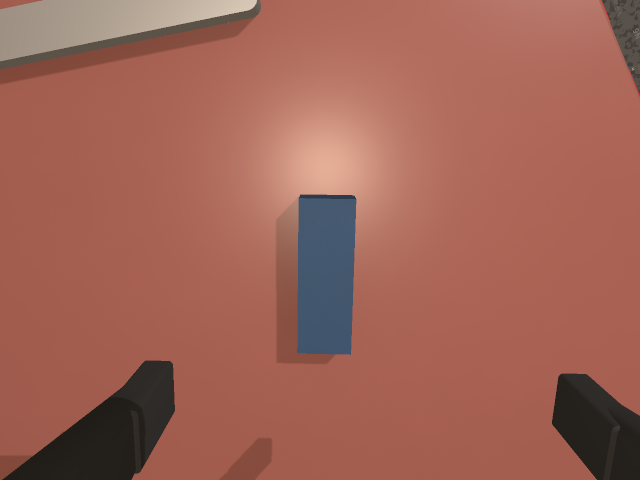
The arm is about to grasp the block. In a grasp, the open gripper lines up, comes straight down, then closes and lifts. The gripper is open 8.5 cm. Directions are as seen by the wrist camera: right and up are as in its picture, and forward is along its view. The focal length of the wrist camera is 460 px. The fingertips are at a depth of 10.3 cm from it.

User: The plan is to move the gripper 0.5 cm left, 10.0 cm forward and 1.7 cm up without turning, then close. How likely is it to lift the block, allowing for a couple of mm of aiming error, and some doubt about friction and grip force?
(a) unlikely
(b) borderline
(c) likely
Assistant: b

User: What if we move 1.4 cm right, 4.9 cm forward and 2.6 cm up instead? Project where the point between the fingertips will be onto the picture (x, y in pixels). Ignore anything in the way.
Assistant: (392, 263)

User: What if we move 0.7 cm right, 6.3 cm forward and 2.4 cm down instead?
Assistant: (366, 402)

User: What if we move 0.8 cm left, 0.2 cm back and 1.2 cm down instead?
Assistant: (327, 450)

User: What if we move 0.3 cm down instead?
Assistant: (363, 405)
